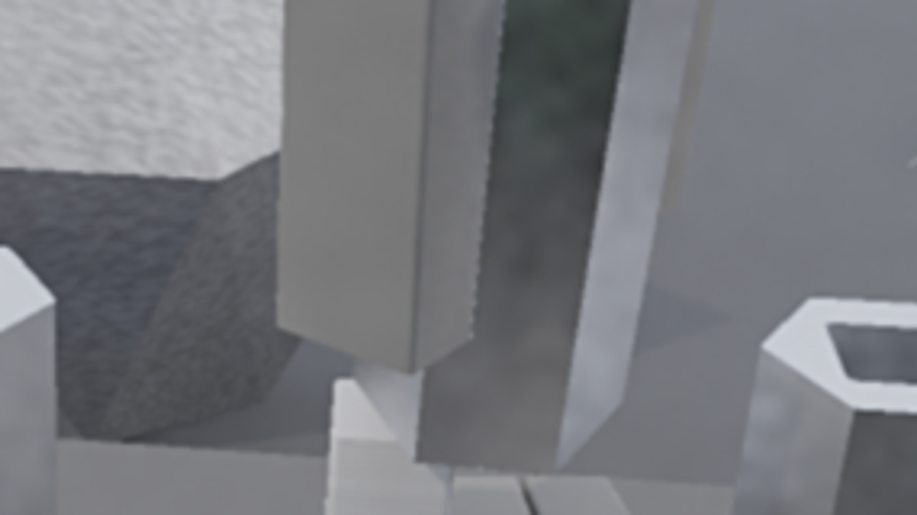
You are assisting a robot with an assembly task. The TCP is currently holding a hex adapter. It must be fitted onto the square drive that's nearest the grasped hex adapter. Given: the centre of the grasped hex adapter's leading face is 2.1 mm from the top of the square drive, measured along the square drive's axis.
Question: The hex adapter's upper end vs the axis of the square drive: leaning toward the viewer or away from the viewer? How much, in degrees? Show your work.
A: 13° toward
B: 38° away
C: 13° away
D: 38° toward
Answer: If it were straight, the hex adapter would be seen about 62° from end-on
It's seen about 49° from end-on
Its upper end leans 62 - 49 = 13° toward the viewer, so its leading end points away from the viewer
Final answer: A

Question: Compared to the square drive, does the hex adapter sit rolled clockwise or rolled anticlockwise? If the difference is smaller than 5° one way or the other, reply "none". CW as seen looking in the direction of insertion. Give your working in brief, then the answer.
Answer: Across its leading end, its midline runs from (360, 382) to (612, 403)
Matched to the square drive, that would run from (360, 384) to (612, 401)
So it's rolled about 2° clockwise
Final answer: none

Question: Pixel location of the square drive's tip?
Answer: (394, 411)

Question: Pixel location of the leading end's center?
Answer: (485, 393)

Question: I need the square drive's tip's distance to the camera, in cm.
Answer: 16.2 cm

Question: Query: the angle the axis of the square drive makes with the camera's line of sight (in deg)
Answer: 61°

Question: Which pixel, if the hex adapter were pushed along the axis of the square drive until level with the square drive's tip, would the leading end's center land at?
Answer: (483, 416)

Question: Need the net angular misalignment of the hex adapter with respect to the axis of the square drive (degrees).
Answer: 13°
